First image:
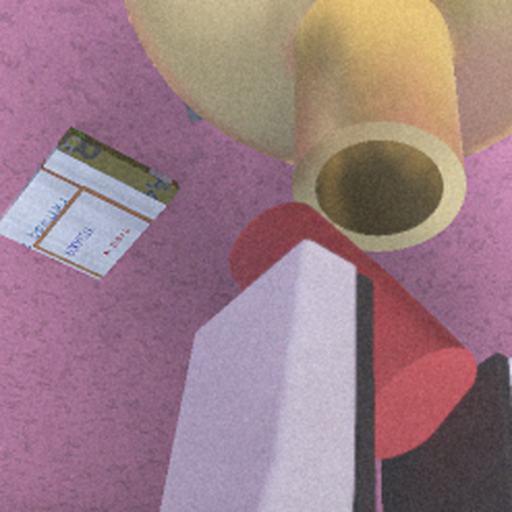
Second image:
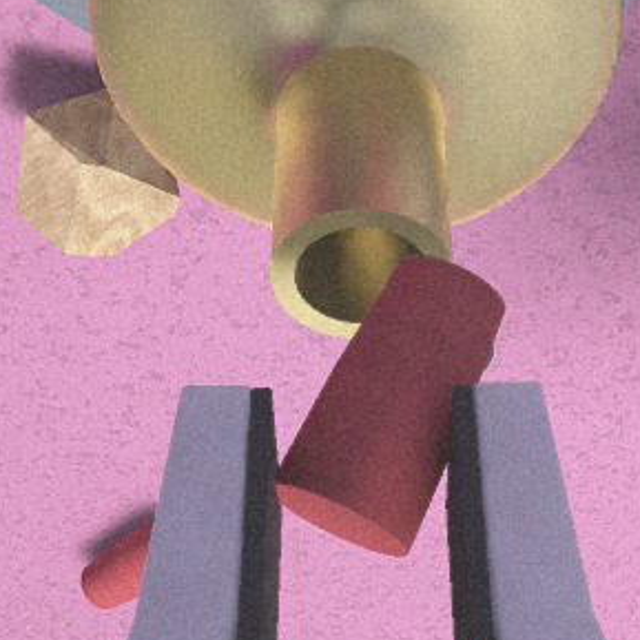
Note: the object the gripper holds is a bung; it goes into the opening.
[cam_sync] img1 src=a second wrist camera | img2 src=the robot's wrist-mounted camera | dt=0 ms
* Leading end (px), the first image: (275, 245)
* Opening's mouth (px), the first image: (379, 189)
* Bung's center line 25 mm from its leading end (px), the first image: (403, 388)
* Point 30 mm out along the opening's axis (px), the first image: (388, 383)
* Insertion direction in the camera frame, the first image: [-0.06, -0.75, 0.66]
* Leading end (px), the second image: (451, 287)
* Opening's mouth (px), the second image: (362, 277)
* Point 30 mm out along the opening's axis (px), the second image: (365, 493)
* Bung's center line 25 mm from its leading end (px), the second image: (348, 499)
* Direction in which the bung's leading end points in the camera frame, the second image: [0.41, -0.87, 0.28]
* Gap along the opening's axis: 9.4 mm
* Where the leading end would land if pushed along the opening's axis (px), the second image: (447, 225)
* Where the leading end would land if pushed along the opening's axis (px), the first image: (277, 190)
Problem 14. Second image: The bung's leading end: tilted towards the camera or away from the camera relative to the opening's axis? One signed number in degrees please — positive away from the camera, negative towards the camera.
-21
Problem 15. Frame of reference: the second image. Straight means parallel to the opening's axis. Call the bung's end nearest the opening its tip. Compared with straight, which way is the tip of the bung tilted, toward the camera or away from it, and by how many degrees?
Toward the camera, 21°
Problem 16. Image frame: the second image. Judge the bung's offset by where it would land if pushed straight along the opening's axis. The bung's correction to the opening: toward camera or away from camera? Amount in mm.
Away from camera, 7.4 mm.
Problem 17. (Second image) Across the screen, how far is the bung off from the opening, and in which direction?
9.6 mm to the right
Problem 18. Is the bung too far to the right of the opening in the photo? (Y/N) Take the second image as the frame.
Y
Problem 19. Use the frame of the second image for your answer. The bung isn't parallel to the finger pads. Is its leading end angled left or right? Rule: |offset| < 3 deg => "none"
Right
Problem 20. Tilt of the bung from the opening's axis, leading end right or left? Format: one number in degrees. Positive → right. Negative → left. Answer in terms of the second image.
27
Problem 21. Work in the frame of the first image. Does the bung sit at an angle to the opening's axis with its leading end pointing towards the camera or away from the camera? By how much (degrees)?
Towards, 1 deg
